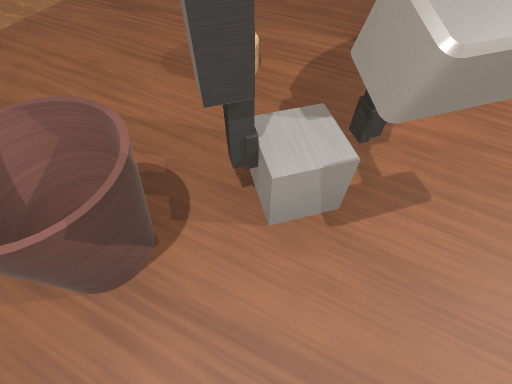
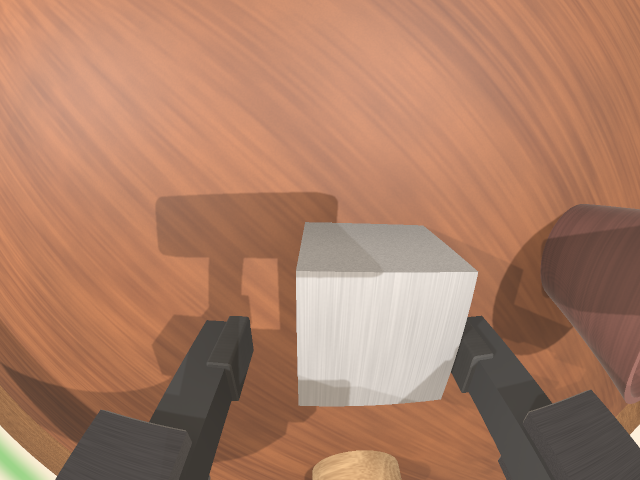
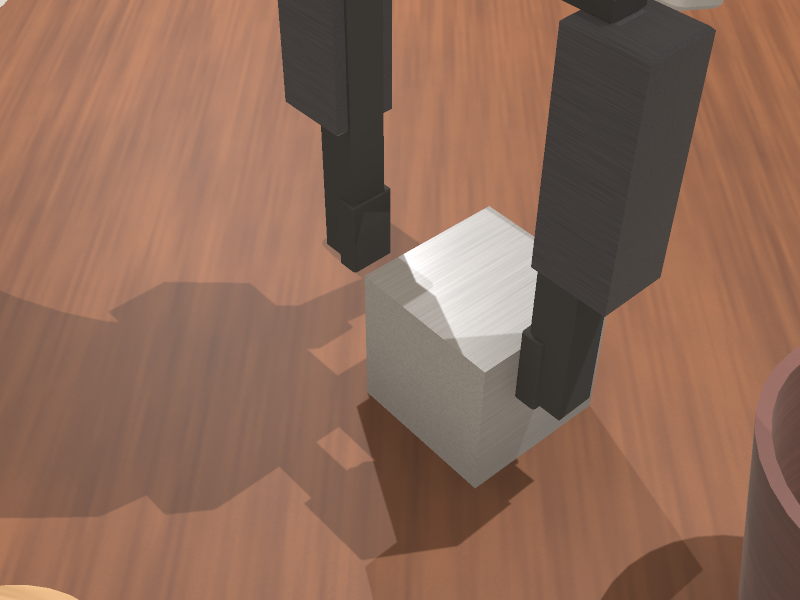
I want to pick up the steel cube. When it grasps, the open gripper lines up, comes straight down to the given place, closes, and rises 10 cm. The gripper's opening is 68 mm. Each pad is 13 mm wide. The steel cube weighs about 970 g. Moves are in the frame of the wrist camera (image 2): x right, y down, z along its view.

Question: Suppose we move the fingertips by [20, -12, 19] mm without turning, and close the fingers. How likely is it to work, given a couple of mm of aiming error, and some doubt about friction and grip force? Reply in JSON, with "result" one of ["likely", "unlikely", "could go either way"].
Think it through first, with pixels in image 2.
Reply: Open fingertips: [311, 291] and [467, 287]
Their height above the table: 11 mm
Way in: a finger hits the steel cube at [296, 332].
Answer: {"result": "unlikely"}

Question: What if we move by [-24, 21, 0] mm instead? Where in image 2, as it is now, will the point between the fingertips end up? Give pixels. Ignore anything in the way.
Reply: [282, 387]

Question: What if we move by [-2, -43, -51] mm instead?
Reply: [369, 179]
